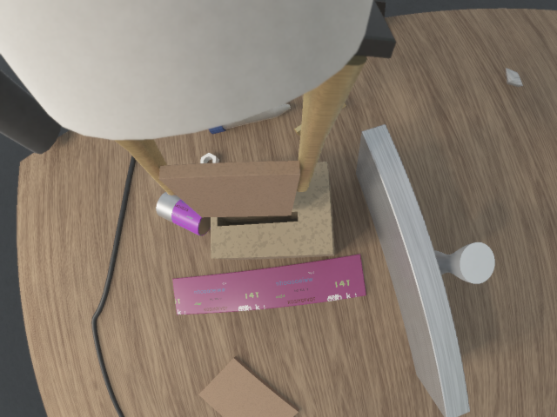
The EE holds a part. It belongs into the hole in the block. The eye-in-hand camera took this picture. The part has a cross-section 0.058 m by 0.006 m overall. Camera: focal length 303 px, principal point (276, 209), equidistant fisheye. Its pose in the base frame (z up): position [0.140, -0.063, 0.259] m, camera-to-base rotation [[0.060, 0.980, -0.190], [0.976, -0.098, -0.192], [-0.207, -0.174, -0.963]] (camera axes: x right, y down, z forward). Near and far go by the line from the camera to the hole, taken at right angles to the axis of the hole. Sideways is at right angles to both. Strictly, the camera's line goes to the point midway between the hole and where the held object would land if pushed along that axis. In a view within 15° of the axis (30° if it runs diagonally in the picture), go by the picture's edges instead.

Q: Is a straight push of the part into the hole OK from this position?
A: No. Swing the part's tail end 8 degrees toward the bottom of the picture and 9 degrees further from the camera, pivoting on its leading end. Move the part 0.9 mm toward the bottom of the picture and 2.5 mm nearer to the camera. Then guide it straight in.
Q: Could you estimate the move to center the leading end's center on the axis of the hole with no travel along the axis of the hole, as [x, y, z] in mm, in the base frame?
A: [2.1, 1.6, 0.0]
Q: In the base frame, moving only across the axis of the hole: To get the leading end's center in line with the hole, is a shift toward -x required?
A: no
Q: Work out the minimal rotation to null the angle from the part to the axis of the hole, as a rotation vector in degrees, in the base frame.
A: [12, 2, 0]
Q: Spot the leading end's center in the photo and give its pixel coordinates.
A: (245, 212)
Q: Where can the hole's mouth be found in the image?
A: (256, 219)
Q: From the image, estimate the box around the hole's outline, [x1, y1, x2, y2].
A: [217, 211, 298, 226]
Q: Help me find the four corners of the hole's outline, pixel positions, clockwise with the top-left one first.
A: (217, 217), (297, 211), (298, 221), (217, 226)
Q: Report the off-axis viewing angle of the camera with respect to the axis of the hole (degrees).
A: 18
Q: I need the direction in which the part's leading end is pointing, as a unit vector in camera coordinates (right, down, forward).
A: [0.00, 0.23, 0.97]
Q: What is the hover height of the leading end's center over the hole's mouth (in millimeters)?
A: 18.3
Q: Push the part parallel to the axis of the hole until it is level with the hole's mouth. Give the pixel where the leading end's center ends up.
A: (253, 216)
